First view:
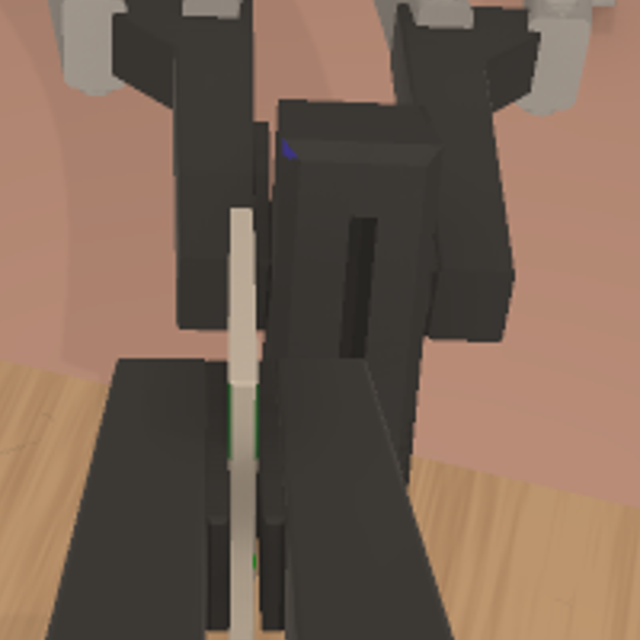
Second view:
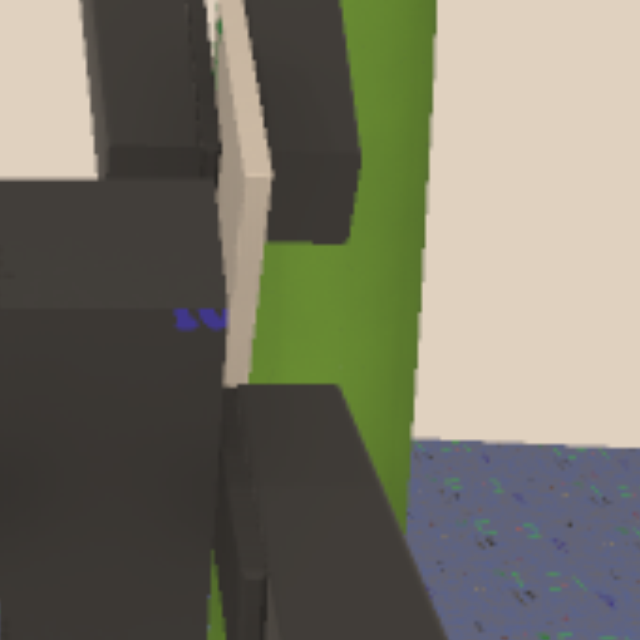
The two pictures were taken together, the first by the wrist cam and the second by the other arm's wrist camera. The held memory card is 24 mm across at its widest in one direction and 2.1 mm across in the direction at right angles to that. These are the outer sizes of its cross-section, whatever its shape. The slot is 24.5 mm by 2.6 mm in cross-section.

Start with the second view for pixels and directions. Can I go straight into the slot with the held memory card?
No. Tilt the held memory card's back end 5° closer to the camera, pivoting on its leading end. Turn it 2° clockwise, as seen from its back end. Shift the held memory card 12 mm left and 2 mm farther from the camera. Then guide it straight in.

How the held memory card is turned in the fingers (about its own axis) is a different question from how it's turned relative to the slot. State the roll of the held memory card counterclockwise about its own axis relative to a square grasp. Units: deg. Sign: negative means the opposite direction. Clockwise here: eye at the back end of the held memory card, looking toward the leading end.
0
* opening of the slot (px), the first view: [353, 335]
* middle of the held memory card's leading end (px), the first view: [240, 324]
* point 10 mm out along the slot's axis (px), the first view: [362, 378]
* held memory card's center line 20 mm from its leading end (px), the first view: [241, 436]
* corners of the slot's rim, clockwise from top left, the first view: [350, 216], [377, 217], [357, 446], [331, 445]
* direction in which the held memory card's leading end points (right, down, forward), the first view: [0.00, -0.45, 0.90]
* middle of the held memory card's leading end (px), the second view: [243, 310]
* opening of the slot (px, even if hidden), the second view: [95, 376]
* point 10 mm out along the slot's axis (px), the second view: [94, 295]
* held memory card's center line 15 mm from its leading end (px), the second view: [230, 211]
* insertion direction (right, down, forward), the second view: [0.00, 0.62, -0.79]
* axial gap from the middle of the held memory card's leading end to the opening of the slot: 5 mm
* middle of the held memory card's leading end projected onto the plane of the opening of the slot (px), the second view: [247, 349]
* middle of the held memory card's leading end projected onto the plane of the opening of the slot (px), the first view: [239, 305]

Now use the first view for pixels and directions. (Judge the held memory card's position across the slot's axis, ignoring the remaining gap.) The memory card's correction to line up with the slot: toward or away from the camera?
Away

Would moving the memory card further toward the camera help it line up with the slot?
No
